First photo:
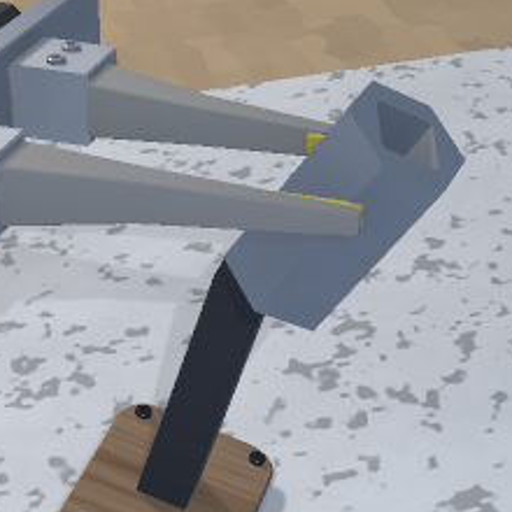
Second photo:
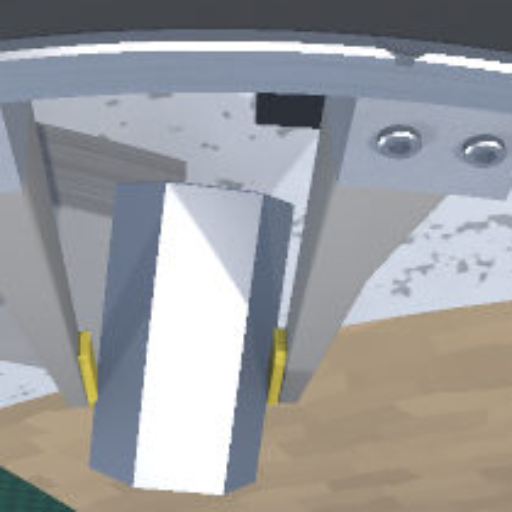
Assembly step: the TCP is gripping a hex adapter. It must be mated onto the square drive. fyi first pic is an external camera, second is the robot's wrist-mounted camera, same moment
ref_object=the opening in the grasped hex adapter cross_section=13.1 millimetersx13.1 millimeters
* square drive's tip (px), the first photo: (248, 274)
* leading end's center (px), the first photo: (281, 278)
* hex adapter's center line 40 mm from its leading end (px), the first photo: (388, 157)
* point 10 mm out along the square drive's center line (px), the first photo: (261, 238)
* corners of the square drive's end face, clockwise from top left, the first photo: (229, 248), (282, 270), (267, 301), (212, 277)
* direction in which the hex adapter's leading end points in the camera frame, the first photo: [-0.59, 0.59, 0.55]
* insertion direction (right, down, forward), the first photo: [-0.37, 0.77, 0.52]
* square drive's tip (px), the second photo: (300, 110)
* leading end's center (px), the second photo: (206, 192)
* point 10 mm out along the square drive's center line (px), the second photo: (298, 168)
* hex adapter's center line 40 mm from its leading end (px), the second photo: (177, 435)
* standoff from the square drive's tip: 11.8 mm
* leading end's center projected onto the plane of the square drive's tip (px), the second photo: (209, 126)
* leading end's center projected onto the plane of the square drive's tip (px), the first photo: (264, 320)

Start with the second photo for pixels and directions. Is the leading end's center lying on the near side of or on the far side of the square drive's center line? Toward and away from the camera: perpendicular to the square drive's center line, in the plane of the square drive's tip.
far side

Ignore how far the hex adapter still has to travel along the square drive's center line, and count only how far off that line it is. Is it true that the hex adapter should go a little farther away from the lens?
No

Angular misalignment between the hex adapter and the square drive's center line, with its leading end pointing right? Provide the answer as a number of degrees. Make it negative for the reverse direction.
5.2

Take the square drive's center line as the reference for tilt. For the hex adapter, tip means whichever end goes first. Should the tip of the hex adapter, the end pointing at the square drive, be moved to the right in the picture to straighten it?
No

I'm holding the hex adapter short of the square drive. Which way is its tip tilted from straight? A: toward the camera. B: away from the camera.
A

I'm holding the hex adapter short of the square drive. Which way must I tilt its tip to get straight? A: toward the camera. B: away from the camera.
B

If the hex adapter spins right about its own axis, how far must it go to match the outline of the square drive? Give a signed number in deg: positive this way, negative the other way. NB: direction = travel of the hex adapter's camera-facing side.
22.9

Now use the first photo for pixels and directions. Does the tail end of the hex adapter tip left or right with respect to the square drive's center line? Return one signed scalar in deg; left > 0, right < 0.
-15.2

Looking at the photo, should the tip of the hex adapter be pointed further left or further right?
It should be pointed further right.

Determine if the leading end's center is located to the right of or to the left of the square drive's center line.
right

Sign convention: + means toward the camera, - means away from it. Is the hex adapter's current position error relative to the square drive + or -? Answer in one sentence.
The error is +.
